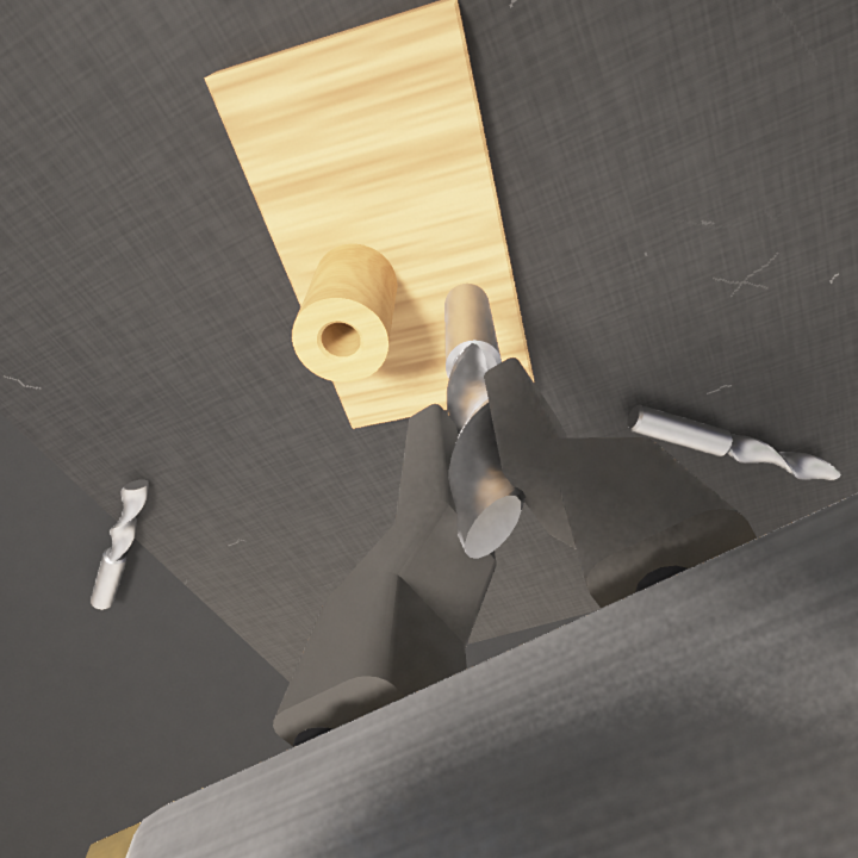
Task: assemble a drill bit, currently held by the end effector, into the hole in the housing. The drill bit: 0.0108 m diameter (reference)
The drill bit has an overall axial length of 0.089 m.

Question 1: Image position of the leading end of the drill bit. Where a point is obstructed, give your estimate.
x=466, y=303
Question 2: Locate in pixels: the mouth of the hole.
x=340, y=341
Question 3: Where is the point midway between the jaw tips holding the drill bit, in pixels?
x=483, y=421
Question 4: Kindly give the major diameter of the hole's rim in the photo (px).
40
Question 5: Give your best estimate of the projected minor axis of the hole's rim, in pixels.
34
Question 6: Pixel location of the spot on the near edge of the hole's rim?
x=341, y=324
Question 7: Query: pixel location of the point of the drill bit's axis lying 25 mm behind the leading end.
x=470, y=340
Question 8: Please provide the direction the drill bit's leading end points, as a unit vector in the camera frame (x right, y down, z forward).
[0.02, -0.48, 0.88]
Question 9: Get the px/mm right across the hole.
3.6
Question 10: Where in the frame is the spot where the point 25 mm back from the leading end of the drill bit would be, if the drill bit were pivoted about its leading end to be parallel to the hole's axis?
x=469, y=356
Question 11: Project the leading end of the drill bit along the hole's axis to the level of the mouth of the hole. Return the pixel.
x=465, y=281
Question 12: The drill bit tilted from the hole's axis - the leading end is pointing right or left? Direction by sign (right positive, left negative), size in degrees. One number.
1
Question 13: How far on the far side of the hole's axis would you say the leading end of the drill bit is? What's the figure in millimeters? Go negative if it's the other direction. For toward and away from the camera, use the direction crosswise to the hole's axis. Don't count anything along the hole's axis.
-22.9
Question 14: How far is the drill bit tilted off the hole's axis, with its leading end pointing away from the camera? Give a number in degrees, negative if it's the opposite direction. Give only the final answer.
9
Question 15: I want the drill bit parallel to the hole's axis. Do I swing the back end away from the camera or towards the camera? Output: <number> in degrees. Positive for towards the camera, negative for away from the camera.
-9
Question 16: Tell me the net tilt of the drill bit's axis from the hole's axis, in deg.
9
